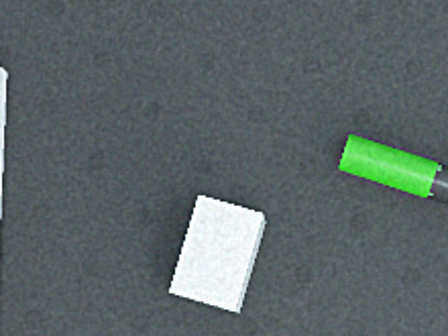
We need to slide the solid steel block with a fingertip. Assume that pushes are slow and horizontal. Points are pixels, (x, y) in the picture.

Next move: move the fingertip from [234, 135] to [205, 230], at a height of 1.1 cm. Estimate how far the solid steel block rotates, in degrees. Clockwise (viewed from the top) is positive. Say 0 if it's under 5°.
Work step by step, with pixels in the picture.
In the picture, it goes mostly down.
The center of mass is at [219, 255].
The push's line passes left of the center of mass.
Pushing down, left of the center of mass, turns it counterclockwise.
Answer: -24
